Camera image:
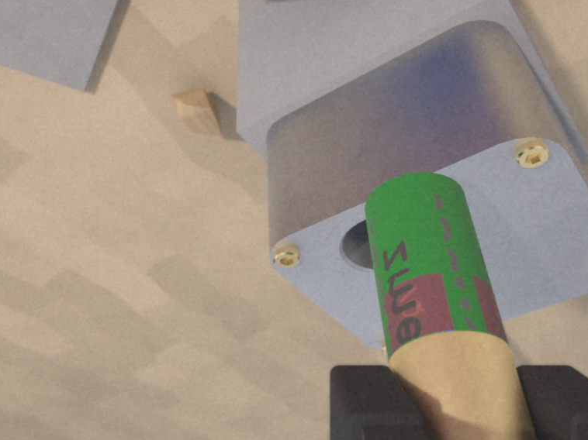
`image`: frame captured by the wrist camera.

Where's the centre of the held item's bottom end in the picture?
(413, 203)
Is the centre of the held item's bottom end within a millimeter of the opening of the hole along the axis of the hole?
no
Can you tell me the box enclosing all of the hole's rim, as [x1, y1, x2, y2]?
[343, 215, 439, 272]
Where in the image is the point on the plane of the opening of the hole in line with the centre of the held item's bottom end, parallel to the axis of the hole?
(406, 170)
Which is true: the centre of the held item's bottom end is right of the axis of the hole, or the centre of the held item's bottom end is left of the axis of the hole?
right
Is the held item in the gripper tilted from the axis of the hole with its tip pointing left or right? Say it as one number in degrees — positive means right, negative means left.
0
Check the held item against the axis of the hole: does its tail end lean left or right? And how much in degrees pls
0°
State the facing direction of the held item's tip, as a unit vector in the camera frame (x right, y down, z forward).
[0.00, -0.72, 0.70]
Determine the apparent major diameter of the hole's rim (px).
97
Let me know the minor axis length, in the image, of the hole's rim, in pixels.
56
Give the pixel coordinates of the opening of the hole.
(390, 245)
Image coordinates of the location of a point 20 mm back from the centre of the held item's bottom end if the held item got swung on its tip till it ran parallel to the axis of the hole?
(435, 297)
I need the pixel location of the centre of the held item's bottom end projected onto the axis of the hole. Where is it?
(396, 277)
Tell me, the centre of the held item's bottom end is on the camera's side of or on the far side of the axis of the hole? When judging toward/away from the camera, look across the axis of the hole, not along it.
camera's side
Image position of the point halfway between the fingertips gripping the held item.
(452, 410)
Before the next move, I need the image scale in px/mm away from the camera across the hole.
2.7
